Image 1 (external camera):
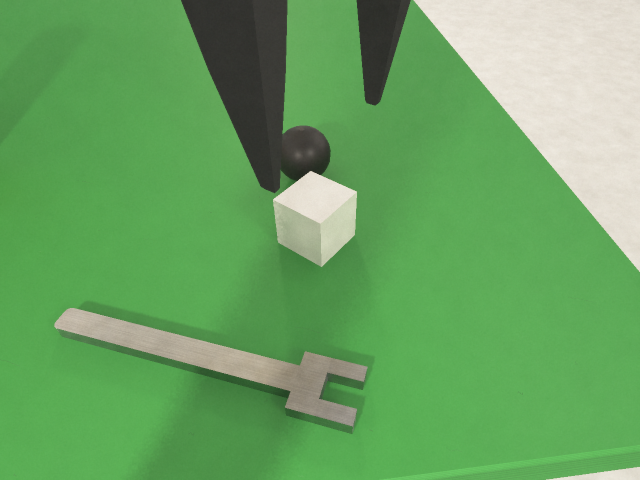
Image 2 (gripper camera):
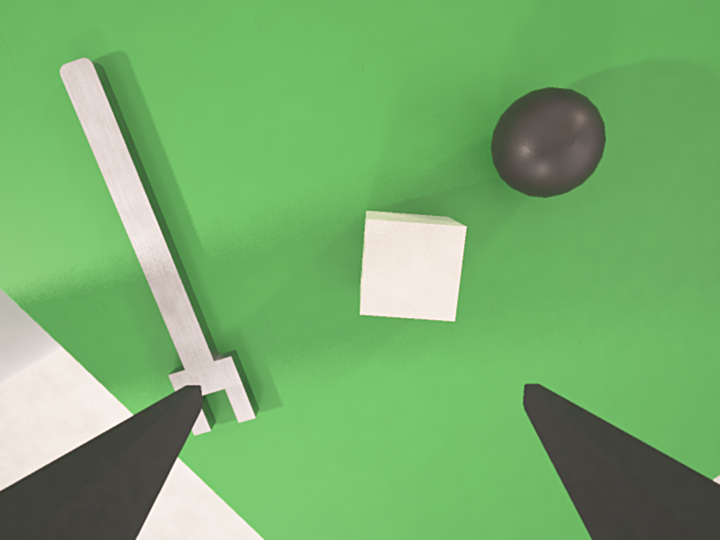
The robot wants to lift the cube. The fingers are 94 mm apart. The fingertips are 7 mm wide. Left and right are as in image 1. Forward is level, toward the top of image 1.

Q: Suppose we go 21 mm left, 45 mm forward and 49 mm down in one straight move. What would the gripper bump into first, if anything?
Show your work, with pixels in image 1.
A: Path of the gripper's tip: (327, 141) to (295, 169)
Height above the table: 100 mm to 51 mm
Nothing is in the way.
Answer: Nothing
